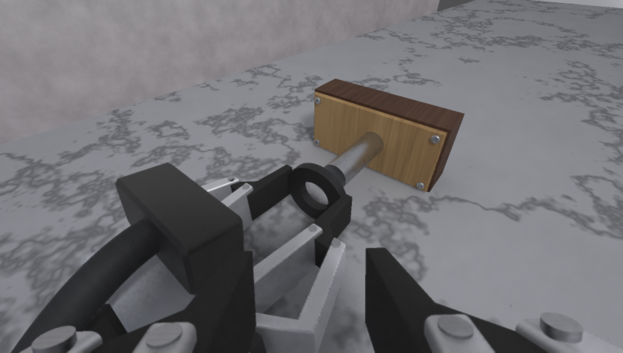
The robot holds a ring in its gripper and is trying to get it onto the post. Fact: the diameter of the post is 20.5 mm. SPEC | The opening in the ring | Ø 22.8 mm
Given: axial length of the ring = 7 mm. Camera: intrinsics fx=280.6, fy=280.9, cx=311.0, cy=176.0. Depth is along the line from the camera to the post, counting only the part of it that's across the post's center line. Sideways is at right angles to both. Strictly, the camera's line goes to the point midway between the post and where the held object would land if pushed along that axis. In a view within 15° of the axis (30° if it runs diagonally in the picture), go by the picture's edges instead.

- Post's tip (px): [333, 176]
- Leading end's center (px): [319, 190]
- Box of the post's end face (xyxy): [322, 164, 345, 188]
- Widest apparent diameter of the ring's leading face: 66 px
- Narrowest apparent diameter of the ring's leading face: 40 px
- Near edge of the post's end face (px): [341, 170]
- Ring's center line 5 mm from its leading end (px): [315, 195]
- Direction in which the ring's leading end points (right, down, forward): [0.57, -0.53, 0.62]
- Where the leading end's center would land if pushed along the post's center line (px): [334, 176]
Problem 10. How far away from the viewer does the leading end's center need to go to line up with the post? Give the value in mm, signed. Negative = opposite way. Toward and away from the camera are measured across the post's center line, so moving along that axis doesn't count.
+0.9
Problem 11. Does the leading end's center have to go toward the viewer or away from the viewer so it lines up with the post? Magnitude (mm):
Away, 0.9 mm
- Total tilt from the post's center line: 3 degrees
